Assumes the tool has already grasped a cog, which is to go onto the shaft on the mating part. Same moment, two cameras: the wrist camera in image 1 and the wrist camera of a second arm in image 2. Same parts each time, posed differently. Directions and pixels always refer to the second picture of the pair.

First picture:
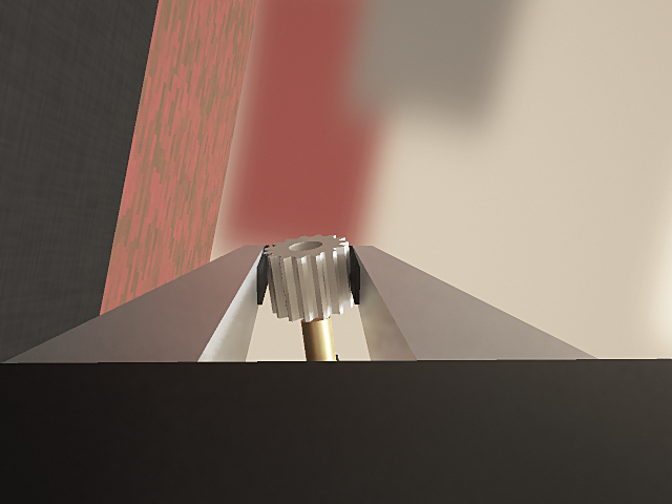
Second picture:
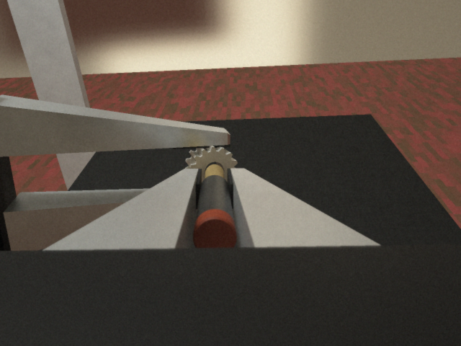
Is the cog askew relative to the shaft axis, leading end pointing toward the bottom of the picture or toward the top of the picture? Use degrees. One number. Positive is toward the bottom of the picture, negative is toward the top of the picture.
0
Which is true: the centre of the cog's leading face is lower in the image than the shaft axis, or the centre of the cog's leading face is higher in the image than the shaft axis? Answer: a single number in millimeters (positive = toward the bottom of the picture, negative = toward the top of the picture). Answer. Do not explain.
0.0
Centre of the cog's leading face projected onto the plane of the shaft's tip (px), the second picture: [214, 173]
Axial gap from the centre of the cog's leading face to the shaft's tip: 4.8 mm

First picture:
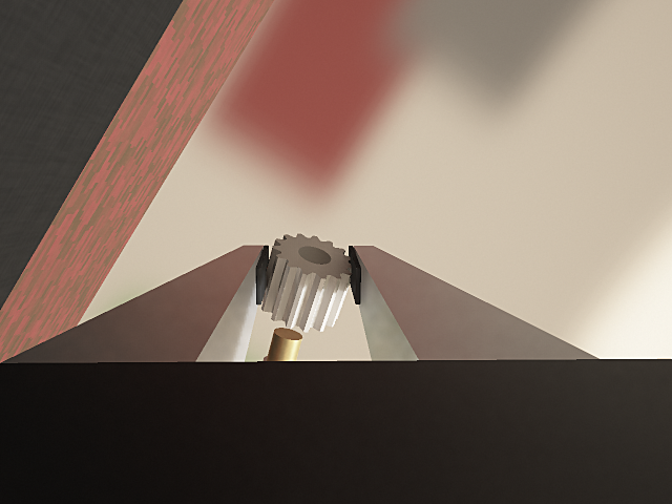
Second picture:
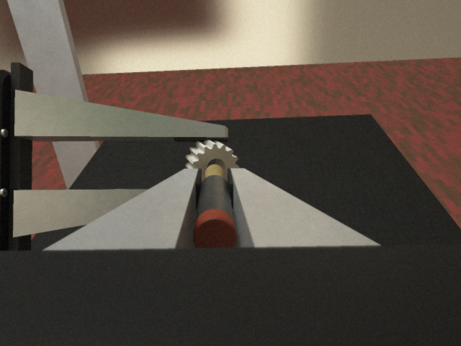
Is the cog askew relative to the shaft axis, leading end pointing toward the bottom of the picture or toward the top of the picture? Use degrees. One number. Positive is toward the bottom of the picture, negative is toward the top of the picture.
1
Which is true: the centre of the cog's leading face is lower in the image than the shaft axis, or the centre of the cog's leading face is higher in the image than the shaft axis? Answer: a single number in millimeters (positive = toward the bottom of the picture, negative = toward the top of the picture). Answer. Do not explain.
-1.0
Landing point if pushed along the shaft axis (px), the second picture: [216, 171]
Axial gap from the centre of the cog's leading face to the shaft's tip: 10.3 mm

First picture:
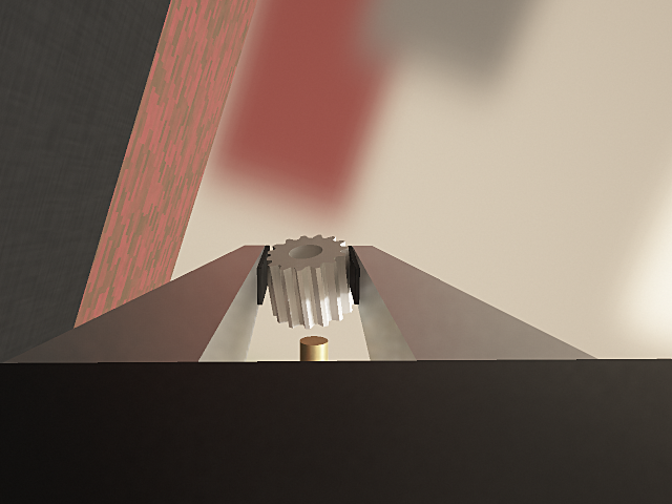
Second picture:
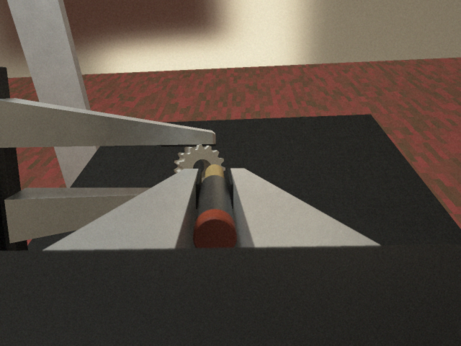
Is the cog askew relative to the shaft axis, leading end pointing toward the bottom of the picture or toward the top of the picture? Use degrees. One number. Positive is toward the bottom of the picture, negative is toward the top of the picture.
-7
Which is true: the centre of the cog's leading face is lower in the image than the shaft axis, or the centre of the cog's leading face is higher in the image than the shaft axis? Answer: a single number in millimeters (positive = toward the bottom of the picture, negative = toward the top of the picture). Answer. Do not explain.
0.2
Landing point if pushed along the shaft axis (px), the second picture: [201, 173]
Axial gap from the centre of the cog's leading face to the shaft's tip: 14.6 mm

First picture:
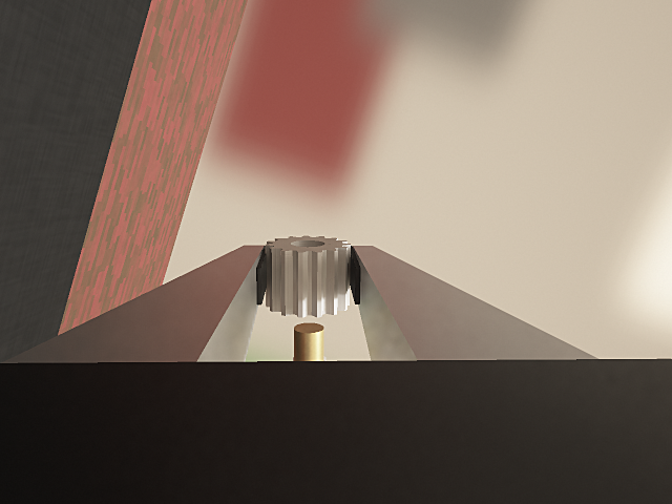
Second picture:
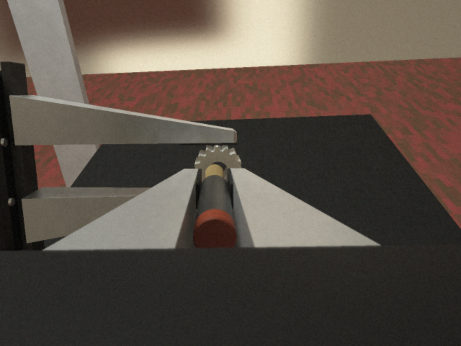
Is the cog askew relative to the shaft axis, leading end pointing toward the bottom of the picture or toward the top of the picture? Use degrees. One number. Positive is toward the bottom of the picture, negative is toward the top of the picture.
0
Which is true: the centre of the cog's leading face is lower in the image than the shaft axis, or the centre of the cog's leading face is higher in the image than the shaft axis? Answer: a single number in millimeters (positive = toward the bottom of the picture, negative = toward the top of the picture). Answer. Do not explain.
0.4
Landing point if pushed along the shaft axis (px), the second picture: [218, 174]
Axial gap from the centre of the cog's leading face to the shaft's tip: 7.6 mm

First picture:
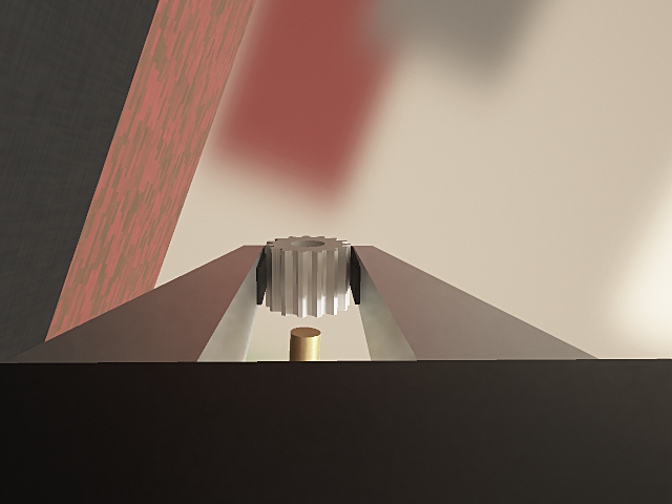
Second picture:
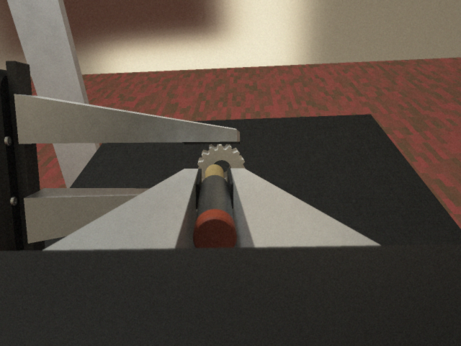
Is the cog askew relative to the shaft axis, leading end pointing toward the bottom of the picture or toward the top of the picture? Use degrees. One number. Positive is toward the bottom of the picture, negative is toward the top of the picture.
-3
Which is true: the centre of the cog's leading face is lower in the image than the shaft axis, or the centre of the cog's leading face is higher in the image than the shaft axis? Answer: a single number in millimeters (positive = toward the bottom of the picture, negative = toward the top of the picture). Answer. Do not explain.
-0.3
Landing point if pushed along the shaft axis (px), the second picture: [221, 172]
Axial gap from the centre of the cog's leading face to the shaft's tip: 8.5 mm

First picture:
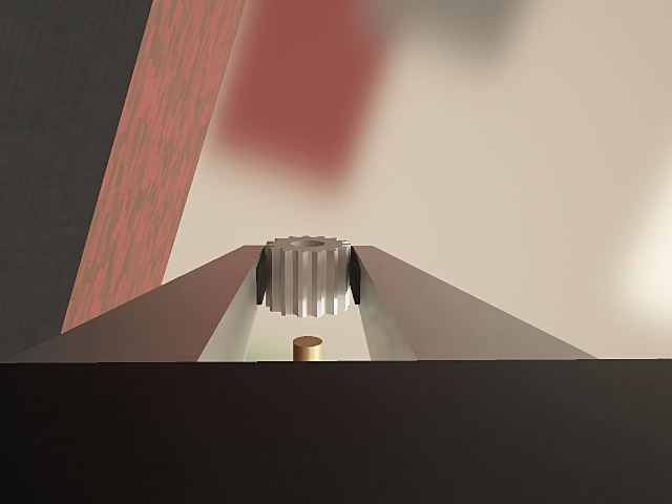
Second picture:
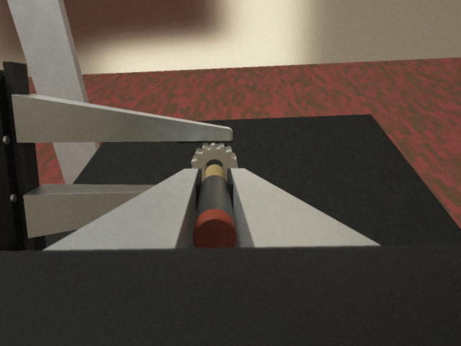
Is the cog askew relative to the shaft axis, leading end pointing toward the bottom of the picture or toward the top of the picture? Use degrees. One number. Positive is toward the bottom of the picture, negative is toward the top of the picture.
0
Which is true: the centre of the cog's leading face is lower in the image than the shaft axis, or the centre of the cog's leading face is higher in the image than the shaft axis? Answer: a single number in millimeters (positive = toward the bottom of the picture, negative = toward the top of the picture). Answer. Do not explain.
0.0
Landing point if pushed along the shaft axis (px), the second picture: [214, 173]
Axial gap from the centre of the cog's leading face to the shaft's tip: 13.4 mm
